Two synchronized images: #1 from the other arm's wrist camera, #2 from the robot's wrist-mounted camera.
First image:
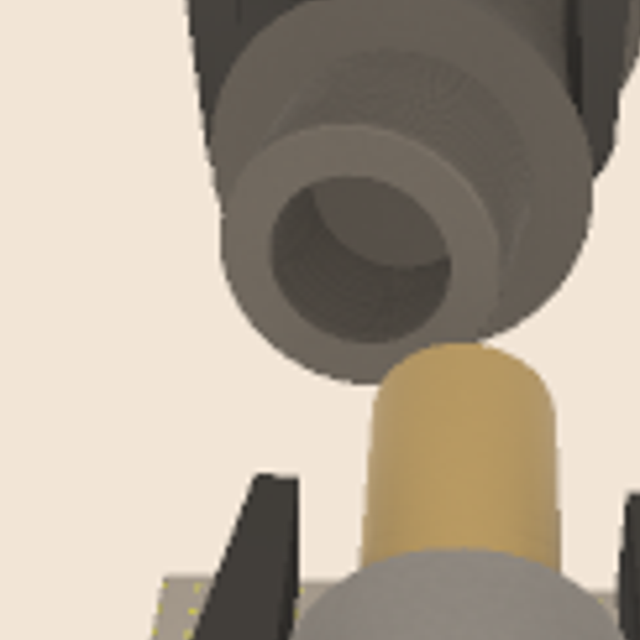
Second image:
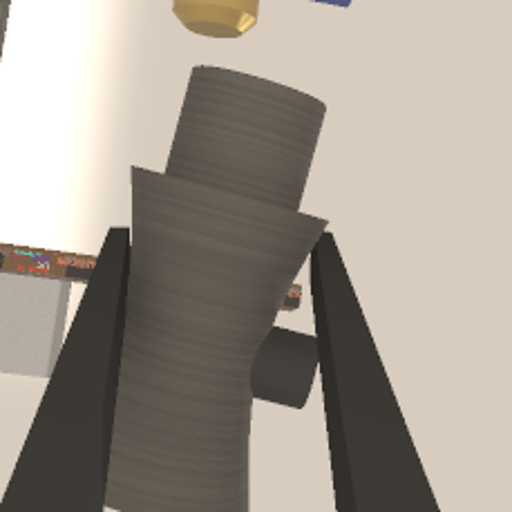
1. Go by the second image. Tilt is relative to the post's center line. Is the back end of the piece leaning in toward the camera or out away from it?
away

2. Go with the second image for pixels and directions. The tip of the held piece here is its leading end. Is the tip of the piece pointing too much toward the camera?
Yes

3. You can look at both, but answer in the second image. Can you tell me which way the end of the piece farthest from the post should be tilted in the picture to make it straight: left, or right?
Right

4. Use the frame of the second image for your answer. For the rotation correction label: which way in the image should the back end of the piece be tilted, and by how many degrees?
Right, 8.9°
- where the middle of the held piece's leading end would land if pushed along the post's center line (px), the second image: (267, 26)
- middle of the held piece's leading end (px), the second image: (260, 87)
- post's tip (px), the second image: (213, 30)
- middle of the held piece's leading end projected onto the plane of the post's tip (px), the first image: (353, 325)
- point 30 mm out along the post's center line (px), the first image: (468, 201)

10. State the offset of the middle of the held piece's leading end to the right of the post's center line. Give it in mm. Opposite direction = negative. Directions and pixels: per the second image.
8

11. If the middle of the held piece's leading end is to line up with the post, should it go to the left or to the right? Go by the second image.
left
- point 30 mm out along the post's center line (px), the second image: (191, 230)
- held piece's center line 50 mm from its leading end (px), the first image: (473, 35)
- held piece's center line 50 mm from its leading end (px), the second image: (170, 419)
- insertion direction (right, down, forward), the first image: [0.08, 0.62, -0.78]

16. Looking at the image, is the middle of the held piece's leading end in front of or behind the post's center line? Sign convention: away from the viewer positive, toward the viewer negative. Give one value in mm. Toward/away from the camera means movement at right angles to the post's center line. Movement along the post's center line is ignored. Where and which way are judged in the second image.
-6

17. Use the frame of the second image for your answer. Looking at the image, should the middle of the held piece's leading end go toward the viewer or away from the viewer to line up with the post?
away
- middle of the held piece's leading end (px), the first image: (359, 261)
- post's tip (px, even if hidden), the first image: (464, 405)

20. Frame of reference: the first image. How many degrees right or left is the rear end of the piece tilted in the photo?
9.0° right.

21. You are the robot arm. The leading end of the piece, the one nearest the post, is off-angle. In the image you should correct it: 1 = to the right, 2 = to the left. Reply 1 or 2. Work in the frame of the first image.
1

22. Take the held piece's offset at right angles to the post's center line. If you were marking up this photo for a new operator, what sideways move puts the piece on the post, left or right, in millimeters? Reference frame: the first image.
Right, 8 mm

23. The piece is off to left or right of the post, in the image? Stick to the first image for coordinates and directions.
Left
